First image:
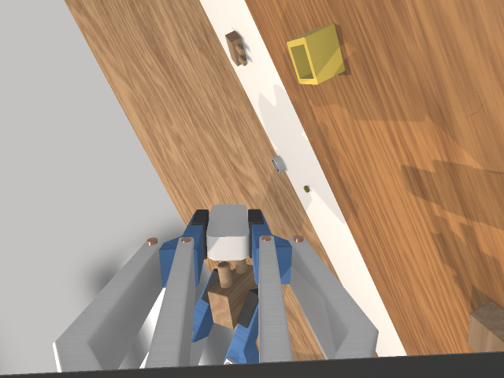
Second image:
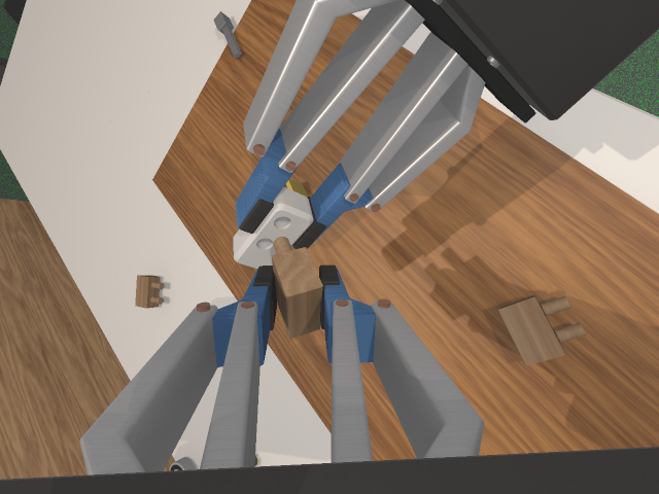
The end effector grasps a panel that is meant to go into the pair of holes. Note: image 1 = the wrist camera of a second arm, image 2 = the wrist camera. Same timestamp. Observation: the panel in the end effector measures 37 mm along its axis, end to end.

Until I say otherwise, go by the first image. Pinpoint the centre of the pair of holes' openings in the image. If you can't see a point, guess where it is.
[223, 246]
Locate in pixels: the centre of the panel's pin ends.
[231, 257]
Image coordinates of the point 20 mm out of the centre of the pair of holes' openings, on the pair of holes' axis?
[224, 274]
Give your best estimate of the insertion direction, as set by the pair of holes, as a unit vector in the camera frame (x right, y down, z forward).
[0.01, -0.95, -0.31]
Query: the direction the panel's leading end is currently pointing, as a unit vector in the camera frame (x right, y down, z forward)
[-0.13, -0.96, -0.24]
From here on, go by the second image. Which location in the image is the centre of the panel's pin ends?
[281, 252]
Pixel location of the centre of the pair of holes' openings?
[273, 233]
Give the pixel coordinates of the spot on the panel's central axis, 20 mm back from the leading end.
[293, 284]
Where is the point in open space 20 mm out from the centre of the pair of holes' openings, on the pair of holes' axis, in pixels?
[277, 264]
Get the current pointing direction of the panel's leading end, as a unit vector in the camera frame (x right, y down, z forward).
[-0.36, -0.72, 0.60]
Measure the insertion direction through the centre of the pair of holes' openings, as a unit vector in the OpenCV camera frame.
[-0.20, -0.74, 0.64]
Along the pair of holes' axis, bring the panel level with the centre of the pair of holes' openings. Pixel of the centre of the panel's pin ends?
[279, 239]
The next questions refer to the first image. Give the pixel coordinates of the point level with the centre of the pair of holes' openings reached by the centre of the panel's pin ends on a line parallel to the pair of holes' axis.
[231, 244]
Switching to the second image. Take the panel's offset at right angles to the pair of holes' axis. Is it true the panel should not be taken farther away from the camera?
Yes
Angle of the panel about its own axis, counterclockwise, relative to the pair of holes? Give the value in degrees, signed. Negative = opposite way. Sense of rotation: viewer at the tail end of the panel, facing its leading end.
35.3
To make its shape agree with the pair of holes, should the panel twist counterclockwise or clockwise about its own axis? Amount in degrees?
35.3 degrees clockwise
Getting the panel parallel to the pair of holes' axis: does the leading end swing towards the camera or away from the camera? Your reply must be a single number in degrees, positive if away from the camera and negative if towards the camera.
1.0
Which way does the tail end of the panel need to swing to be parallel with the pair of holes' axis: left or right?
Left
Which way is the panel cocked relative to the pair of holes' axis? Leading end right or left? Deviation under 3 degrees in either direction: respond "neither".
Left
